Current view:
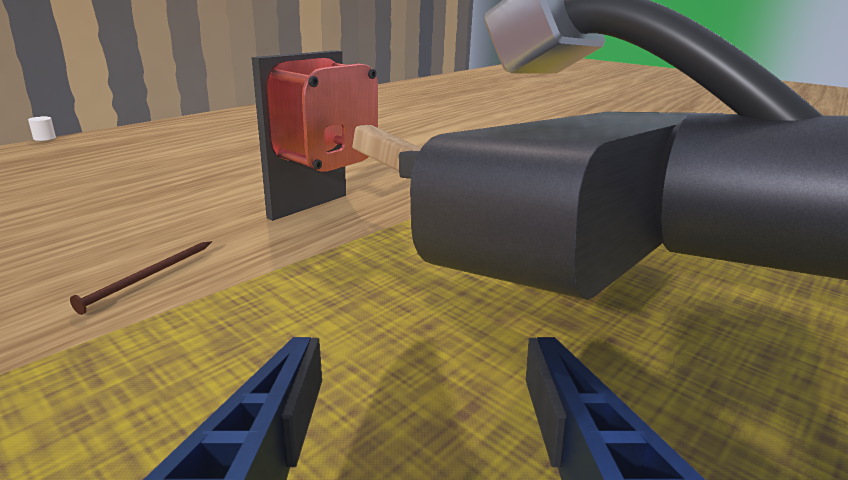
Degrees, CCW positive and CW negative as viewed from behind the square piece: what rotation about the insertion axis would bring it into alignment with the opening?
5°
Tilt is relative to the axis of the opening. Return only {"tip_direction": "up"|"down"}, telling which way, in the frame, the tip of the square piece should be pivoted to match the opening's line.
{"tip_direction": "down"}
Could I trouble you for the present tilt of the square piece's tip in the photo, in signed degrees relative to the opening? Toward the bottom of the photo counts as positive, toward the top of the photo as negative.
-8°
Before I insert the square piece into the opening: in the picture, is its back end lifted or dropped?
Dropped
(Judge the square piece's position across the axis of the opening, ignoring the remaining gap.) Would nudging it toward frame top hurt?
Yes
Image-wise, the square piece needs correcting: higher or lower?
Lower
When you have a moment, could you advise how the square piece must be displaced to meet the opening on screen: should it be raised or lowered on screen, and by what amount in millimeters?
Lowered, 4 mm
